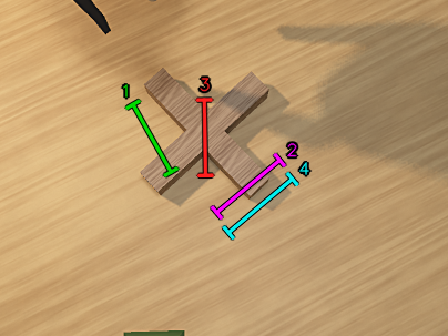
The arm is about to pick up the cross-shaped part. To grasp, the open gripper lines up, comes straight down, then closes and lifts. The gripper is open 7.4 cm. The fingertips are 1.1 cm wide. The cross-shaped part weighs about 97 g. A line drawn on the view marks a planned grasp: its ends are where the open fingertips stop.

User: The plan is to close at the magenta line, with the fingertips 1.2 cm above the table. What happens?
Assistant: It's held firmly, and lifts cleanly.
